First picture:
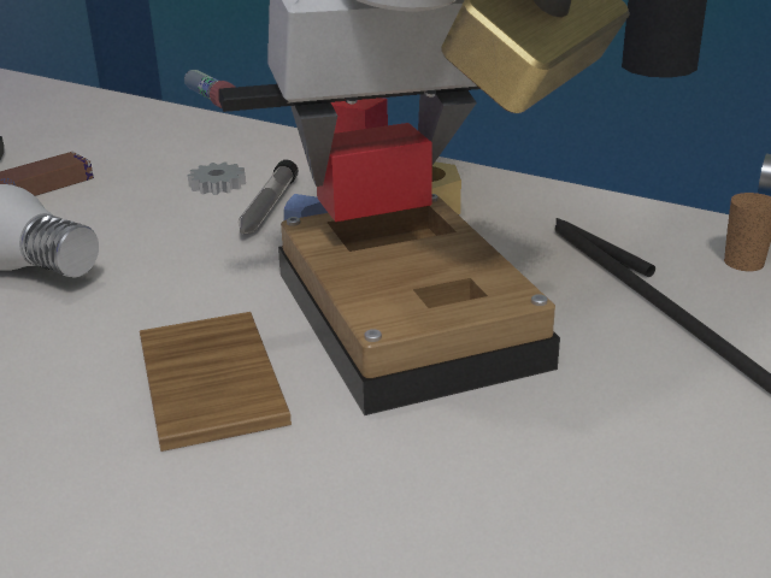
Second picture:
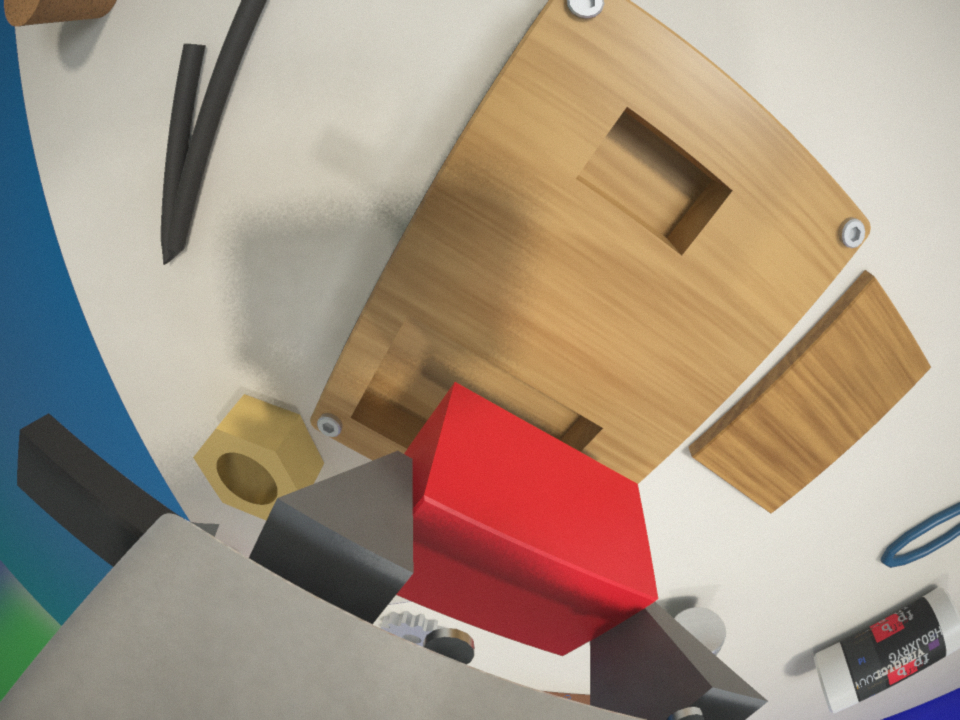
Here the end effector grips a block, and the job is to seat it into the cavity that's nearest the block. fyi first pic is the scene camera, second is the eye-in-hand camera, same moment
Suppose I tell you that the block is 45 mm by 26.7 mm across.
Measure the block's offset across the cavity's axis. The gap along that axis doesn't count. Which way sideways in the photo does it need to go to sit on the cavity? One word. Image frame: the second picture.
left
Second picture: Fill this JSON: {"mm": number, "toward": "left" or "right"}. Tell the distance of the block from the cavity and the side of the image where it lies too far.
{"mm": 11.2, "toward": "right"}
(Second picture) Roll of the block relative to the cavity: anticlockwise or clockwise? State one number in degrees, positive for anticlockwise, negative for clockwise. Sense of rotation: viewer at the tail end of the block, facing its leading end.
0
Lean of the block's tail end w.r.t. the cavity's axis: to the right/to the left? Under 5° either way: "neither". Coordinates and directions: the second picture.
neither
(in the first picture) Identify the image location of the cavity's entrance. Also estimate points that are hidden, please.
[390, 226]
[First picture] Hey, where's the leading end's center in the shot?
[373, 202]
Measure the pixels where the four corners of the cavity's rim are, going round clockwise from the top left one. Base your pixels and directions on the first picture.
[326, 222], [428, 204], [456, 232], [349, 251]
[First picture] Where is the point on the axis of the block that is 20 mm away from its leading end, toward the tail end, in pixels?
[372, 160]
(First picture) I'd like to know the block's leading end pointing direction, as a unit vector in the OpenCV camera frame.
[0.02, 0.87, 0.50]
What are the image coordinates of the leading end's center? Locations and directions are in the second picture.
[516, 476]
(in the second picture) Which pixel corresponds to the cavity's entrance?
[472, 424]
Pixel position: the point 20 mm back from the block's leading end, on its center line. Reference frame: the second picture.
[510, 550]
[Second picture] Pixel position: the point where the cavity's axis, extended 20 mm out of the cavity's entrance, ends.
[461, 482]
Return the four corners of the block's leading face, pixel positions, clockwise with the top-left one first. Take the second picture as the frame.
[456, 383], [634, 482], [562, 545], [397, 465]
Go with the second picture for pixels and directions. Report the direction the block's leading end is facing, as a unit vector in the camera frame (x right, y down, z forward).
[0.10, -0.51, 0.85]
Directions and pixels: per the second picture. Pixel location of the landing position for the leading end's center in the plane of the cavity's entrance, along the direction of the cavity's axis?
[519, 428]
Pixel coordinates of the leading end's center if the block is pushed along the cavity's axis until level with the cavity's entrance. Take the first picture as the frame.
[374, 235]
